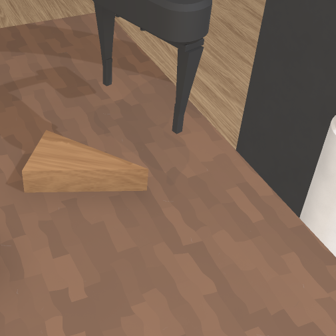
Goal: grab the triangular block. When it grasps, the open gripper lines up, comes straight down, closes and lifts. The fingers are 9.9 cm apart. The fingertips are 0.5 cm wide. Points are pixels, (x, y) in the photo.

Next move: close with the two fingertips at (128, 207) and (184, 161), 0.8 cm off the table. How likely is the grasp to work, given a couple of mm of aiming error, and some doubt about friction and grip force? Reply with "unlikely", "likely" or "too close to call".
unlikely
